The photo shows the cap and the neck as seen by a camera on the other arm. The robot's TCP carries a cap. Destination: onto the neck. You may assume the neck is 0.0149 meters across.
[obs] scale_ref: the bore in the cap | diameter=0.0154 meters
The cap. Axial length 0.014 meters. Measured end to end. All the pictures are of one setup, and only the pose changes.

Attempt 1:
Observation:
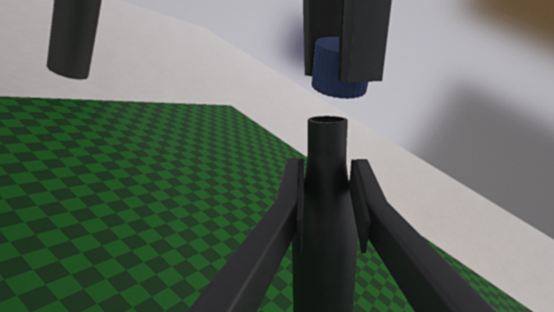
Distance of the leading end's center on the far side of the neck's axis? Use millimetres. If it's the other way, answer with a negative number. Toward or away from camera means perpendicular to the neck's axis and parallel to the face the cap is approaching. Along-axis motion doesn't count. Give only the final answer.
0

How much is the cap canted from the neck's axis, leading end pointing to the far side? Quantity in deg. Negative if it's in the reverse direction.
15.3
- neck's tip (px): (327, 119)
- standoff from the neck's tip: 11 mm

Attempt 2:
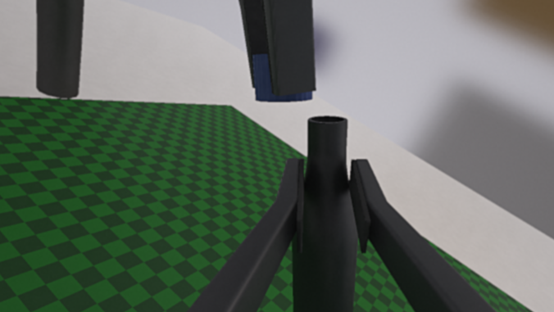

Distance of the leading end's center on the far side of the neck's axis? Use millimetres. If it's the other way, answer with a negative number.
-5

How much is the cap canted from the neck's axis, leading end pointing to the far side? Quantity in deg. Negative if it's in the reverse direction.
-2.5
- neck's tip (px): (327, 119)
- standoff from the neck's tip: 8 mm

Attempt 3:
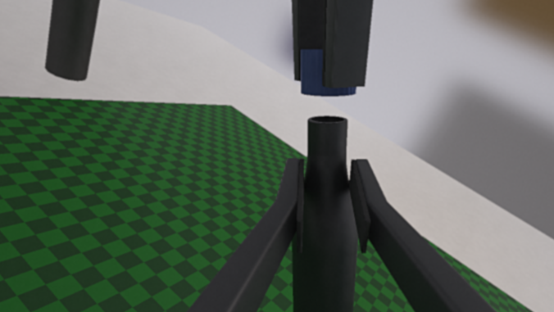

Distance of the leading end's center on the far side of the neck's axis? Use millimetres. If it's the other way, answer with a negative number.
0

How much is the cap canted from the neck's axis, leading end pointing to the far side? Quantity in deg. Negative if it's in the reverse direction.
0.0
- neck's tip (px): (327, 119)
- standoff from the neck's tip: 9 mm

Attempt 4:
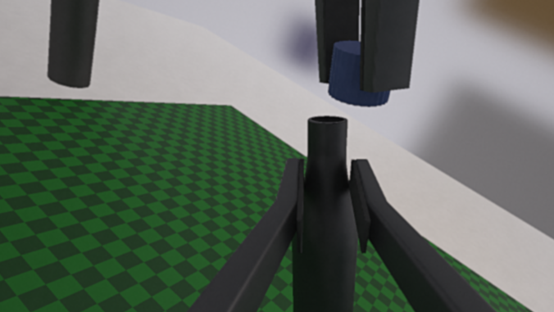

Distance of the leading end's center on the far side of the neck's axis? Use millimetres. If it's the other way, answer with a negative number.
-11

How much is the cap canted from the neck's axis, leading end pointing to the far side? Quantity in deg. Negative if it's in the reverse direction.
12.4
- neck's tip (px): (327, 119)
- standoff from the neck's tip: 10 mm

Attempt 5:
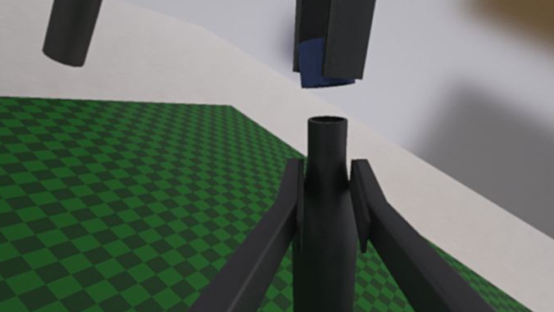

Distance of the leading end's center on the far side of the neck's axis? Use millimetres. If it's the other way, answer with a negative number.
3

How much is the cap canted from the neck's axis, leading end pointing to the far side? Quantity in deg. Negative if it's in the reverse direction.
-9.6
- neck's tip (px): (327, 119)
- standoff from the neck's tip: 12 mm

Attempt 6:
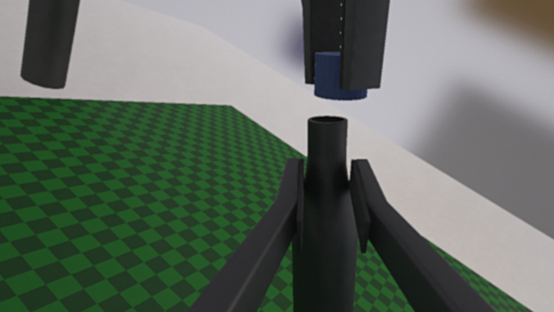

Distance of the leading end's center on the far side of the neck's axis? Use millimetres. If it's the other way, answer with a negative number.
5

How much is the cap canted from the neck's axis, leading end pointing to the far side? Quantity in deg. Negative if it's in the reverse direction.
3.3
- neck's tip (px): (327, 119)
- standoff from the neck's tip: 8 mm

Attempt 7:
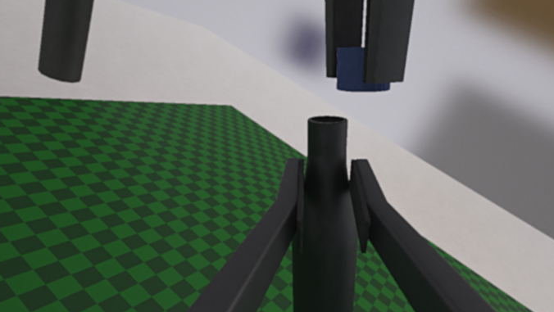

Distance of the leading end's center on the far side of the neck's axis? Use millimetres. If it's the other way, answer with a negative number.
7

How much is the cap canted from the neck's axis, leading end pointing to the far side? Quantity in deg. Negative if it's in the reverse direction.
0.4
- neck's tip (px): (327, 119)
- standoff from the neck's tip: 10 mm

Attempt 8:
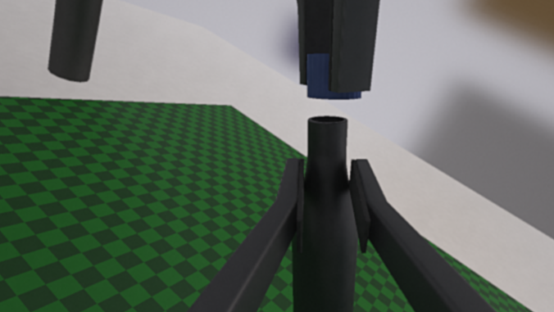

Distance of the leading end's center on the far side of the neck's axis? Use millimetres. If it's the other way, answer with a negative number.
1

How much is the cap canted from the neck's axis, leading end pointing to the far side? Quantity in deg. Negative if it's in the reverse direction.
-2.4
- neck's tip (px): (327, 119)
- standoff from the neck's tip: 8 mm
